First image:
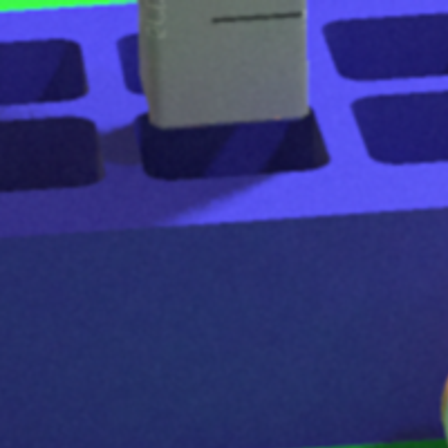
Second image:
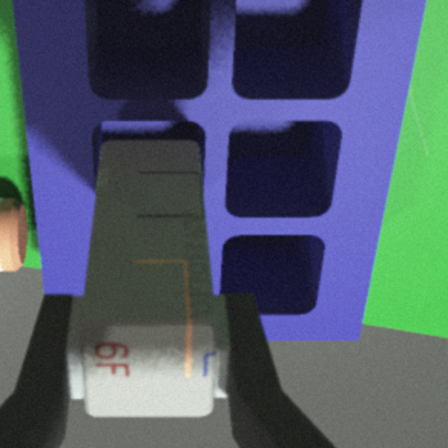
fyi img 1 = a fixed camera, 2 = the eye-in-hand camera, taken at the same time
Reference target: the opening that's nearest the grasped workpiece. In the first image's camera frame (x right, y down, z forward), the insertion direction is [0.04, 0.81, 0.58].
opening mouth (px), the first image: x=230, y=139
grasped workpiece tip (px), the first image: x=222, y=96
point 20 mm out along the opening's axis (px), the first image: x=227, y=10
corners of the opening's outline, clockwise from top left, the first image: x=130, y=111, x=310, y=99, x=335, y=169, x=145, y=183
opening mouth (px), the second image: x=149, y=171
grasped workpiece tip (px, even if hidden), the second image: x=150, y=181
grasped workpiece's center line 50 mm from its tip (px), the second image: x=149, y=314
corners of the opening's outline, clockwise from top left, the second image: x=90, y=120, x=206, y=120, x=202, y=217, x=96, y=218
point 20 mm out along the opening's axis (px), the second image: x=148, y=214
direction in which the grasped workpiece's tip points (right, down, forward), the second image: [-0.01, -0.57, 0.82]
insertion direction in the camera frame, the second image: [-0.02, -0.57, 0.82]
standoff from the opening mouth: 6.7 mm
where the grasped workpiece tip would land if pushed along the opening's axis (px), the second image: x=150, y=168
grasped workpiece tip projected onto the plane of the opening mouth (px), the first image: x=223, y=139

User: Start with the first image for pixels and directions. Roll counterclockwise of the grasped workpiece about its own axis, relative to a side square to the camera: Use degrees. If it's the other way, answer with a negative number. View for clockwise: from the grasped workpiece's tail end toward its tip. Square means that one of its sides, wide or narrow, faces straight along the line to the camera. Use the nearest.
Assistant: 6

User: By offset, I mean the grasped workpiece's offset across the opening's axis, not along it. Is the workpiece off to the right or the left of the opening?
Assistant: It's off to the left.

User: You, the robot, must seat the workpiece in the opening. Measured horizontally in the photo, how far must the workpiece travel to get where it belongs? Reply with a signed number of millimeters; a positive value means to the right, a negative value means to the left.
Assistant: +1.0 mm

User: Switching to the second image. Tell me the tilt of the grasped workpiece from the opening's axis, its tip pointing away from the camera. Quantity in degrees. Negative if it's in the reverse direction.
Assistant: 0

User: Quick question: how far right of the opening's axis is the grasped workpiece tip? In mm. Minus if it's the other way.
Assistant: 0.3
